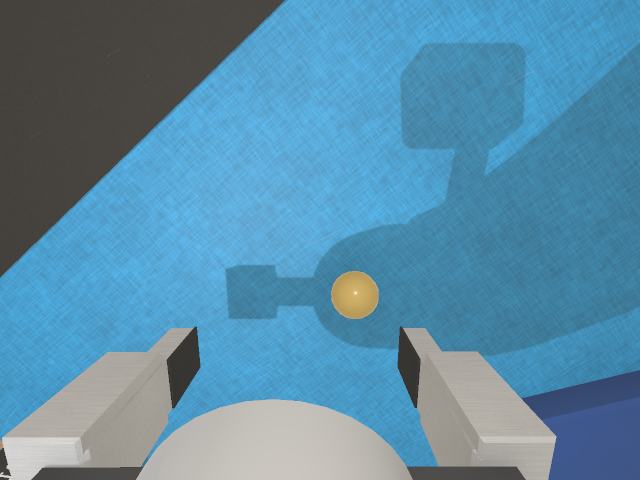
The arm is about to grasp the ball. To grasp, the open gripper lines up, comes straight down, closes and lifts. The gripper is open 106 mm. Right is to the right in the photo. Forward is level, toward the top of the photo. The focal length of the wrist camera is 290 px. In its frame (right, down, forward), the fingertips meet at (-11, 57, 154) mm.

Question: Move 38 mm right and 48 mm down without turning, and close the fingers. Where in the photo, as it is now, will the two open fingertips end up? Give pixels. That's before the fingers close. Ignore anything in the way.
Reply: (281, 307) and (433, 307)

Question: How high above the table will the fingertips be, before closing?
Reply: 16 mm

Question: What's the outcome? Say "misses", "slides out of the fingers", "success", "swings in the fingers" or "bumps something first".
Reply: success

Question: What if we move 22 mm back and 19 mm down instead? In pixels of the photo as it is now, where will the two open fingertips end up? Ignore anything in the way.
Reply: (214, 362) and (388, 362)

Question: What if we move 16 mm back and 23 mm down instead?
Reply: (216, 350) and (387, 350)
